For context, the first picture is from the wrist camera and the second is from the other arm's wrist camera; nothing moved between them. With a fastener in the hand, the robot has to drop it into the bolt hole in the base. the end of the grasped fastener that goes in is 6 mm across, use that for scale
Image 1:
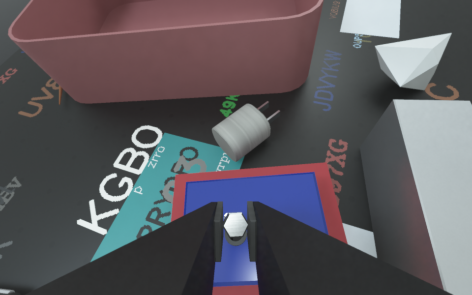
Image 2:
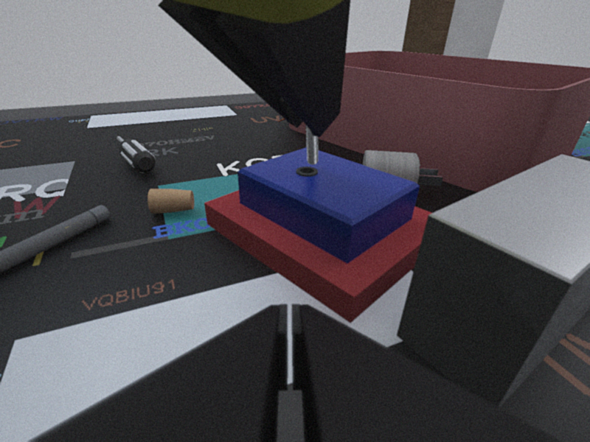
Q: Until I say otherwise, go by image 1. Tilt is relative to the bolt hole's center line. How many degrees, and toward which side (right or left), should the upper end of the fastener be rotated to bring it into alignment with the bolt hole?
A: 12.2° to the left
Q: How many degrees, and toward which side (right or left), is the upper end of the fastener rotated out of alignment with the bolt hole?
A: 12.2° to the right
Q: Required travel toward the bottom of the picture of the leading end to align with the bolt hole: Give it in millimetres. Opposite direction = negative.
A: 7.4
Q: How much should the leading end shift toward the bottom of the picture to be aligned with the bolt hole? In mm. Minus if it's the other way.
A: 7.4
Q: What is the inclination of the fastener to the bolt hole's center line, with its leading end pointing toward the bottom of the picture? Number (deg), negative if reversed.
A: -17.7
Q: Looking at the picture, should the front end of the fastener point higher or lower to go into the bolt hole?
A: lower
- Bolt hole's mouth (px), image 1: (235, 233)
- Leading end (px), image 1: (229, 218)
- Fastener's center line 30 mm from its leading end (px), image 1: (235, 224)
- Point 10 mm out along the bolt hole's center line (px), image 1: (233, 229)
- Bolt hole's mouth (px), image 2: (307, 170)
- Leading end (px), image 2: (312, 161)
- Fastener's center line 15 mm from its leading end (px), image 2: (312, 138)
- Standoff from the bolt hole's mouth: 2.4 mm
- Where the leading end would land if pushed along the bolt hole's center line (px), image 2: (312, 165)
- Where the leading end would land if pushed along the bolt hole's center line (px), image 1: (229, 219)
